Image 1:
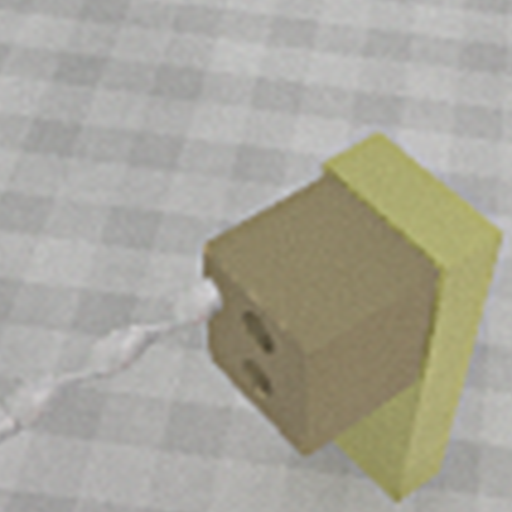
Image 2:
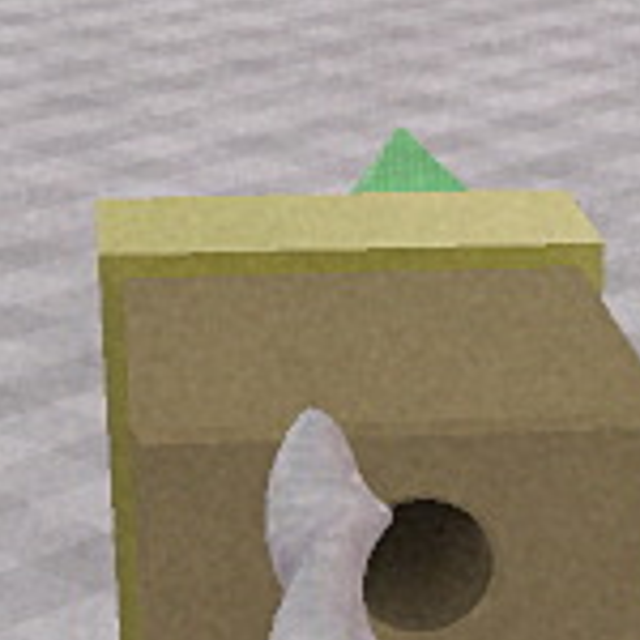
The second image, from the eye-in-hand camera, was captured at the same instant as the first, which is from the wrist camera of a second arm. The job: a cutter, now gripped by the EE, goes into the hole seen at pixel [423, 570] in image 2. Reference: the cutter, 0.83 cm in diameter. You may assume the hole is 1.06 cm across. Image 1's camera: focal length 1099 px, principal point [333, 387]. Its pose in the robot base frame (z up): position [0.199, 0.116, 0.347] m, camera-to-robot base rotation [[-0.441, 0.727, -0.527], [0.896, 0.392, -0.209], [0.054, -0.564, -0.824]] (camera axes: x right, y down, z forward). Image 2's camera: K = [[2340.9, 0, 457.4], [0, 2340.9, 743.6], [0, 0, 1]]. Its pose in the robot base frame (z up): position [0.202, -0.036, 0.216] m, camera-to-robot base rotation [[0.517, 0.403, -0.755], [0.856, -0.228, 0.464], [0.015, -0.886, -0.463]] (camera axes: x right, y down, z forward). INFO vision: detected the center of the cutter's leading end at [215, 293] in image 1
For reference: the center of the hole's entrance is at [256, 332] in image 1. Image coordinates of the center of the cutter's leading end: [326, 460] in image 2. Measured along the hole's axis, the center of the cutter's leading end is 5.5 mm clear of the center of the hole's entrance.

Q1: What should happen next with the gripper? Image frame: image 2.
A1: Swing the cutter's back end 5° to the right and 4° nearer to the camera, pivoting on its leading end. Shift the cutter 4.4 mm to the right and 12.4 mm further from the camera. Then push it straight in.
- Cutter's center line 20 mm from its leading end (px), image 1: [137, 339]
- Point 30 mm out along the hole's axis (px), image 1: [147, 400]
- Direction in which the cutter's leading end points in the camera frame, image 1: [0.80, -0.52, 0.29]
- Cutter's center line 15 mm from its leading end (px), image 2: [331, 566]
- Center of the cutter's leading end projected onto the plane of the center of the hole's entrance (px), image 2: [319, 433]
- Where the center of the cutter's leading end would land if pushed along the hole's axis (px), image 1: [235, 281]
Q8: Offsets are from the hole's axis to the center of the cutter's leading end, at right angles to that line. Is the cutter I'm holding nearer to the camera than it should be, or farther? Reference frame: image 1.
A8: It's nearer than it should be.
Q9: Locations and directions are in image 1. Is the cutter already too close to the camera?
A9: Yes
